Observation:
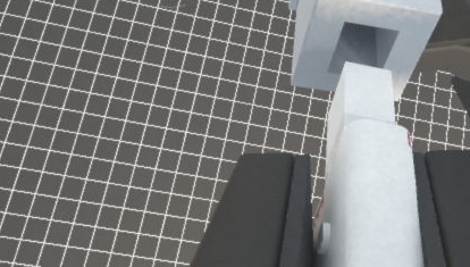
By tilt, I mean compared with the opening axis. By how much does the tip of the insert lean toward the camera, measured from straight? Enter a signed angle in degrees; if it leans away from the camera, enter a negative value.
-11°

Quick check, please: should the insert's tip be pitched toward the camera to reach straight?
Yes

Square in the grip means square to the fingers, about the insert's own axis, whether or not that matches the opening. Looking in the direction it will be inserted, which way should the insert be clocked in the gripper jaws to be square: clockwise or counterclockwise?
Counterclockwise

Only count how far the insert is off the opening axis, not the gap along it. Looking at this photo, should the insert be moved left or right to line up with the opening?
It should be moved right.

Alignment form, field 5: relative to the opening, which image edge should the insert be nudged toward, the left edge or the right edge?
Right edge

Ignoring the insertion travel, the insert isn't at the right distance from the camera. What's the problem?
It's too far from the camera.
